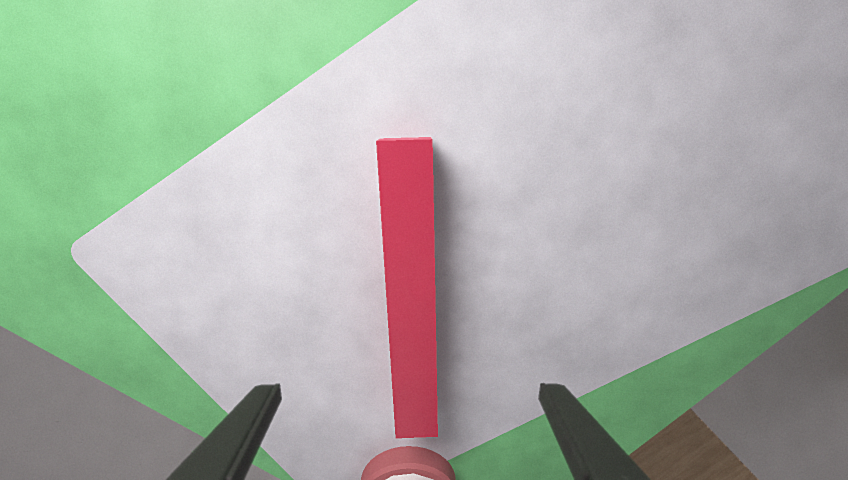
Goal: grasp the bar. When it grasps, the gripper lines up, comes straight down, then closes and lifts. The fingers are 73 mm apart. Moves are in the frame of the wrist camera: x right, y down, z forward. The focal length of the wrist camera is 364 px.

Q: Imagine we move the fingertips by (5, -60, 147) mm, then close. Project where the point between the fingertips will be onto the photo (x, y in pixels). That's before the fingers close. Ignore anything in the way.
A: (426, 214)

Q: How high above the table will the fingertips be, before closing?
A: 12 mm

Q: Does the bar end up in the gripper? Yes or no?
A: Yes
